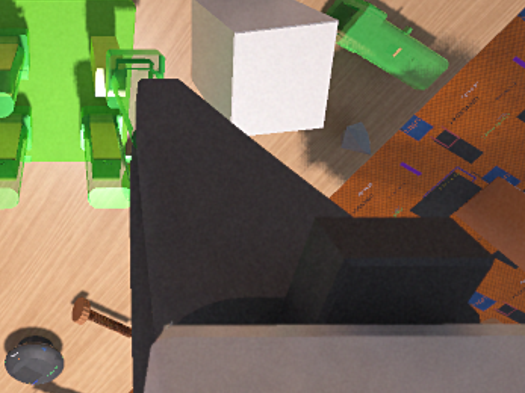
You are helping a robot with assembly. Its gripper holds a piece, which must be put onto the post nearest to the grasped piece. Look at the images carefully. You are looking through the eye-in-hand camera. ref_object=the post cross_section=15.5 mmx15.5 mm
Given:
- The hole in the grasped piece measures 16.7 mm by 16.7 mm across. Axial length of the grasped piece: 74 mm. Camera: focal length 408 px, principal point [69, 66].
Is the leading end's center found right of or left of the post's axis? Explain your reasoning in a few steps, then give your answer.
Leading end at [131, 74], post at [111, 82]
Gap along the axis ≈ 2.1 mm
Pushed straight on, it lands at [131, 73]
Its miss has a component of 22.0 px right
Scale that way ≈ 1.98 px/mm
Offset = 22.0 / 1.98 = 11.1 mm
Answer: right
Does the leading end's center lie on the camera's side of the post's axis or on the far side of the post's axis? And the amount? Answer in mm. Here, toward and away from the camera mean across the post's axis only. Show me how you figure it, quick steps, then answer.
Leading end at [131, 74], post at [111, 82]
Gap along the axis ≈ 2.1 mm
Pushed straight on, it lands at [131, 73]
Its miss has a component of 3.8 px towards the camera
Scale that way ≈ 1.77 px/mm
Offset = 3.8 / 1.77 = 2.1 mm
Answer: camera's side, 2.1 mm
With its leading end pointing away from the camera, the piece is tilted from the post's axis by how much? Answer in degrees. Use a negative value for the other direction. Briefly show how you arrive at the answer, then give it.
Leading end at [131, 74]
10 mm back along its center line: [135, 80]
If it were straight, that would be at [134, 83]
The difference has a component of 2.7 px towards the camera
At about 1.87 px/mm, that's 2.7 / 1.87 = 1.4 mm
Its back end leans asin(1.4 / 10) = 8° that way, so its leading end points away from the camera
Answer: 8
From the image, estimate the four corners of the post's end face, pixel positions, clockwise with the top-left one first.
[96, 68], [127, 69], [125, 96], [95, 96]
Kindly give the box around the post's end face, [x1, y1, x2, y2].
[95, 68, 127, 96]
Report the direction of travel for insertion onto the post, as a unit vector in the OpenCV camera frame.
[-0.01, -0.39, 0.92]
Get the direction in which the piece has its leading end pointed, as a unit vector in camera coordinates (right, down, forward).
[-0.01, -0.25, 0.97]
